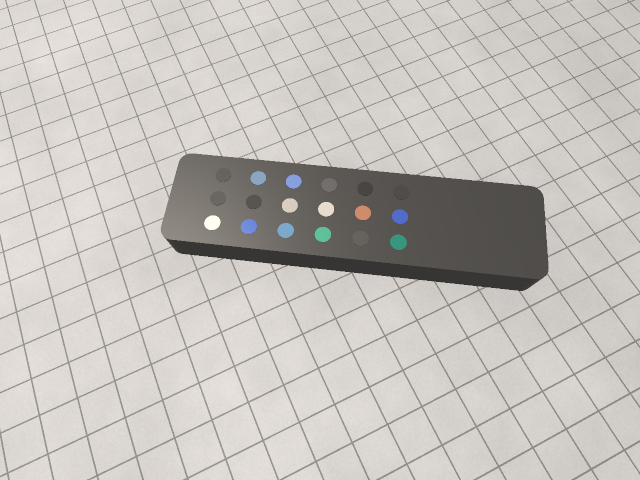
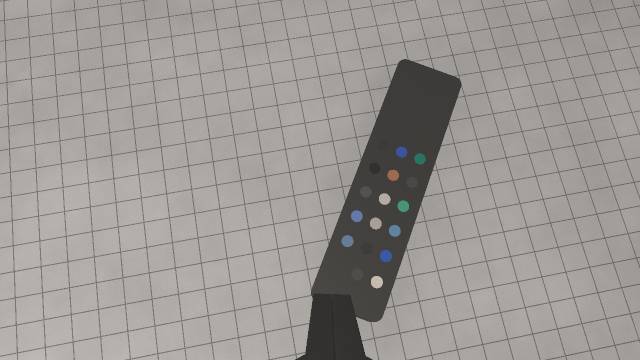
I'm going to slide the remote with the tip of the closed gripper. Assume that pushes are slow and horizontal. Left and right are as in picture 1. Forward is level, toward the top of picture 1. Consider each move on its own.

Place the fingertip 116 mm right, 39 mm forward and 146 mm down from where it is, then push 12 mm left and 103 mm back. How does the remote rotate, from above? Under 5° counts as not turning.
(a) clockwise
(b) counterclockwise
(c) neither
a

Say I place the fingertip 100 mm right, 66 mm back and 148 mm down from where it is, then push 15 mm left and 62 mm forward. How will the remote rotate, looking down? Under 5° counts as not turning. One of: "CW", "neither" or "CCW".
CCW

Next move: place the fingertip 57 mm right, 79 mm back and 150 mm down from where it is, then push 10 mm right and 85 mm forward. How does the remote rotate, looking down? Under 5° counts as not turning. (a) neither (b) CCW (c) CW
c

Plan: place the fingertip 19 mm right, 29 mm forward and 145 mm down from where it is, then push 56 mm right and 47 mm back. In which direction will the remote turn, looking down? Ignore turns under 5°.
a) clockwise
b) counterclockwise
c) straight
b

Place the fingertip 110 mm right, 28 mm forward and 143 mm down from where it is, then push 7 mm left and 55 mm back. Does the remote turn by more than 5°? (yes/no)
yes

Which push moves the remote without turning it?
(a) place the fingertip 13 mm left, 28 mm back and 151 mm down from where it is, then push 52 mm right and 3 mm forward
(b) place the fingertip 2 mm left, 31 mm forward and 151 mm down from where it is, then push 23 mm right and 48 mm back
(a)
